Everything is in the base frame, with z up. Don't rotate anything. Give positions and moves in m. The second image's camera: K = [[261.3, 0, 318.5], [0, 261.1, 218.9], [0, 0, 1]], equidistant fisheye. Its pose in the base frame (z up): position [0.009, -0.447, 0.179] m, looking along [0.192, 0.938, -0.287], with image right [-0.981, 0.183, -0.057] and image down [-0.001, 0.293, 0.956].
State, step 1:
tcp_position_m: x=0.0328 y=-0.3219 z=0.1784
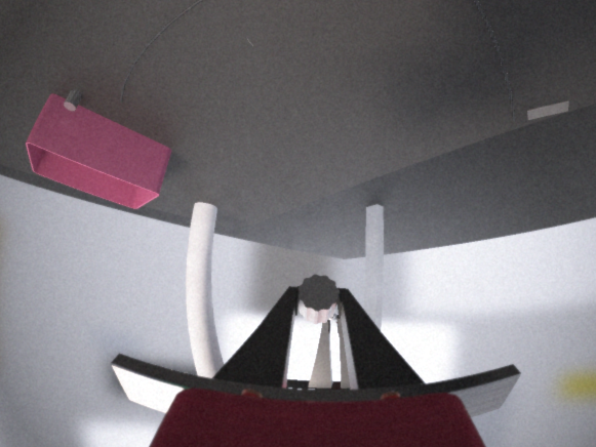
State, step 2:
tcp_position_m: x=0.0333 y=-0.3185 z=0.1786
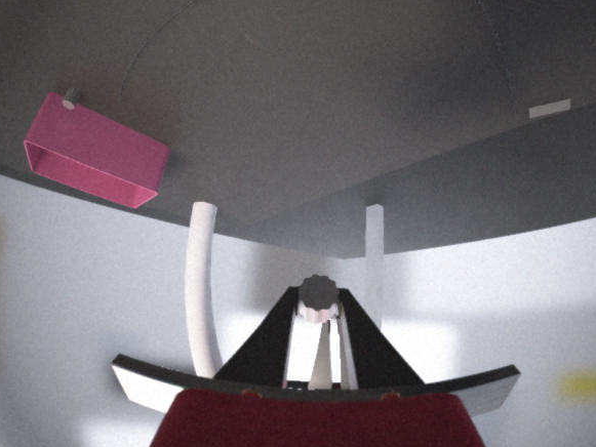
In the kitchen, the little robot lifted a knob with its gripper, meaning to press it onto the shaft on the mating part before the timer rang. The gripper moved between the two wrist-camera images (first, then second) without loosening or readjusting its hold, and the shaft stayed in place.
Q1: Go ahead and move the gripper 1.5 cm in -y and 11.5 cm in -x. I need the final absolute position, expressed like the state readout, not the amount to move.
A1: x=-0.0817 y=-0.3335 z=0.1786
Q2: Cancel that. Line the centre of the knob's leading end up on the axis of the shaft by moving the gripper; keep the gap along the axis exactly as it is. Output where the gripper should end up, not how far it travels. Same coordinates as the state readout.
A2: x=0.0347 y=-0.3186 z=0.1790
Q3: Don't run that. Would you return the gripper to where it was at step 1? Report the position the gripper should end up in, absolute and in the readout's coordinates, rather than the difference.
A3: x=0.0328 y=-0.3219 z=0.1784
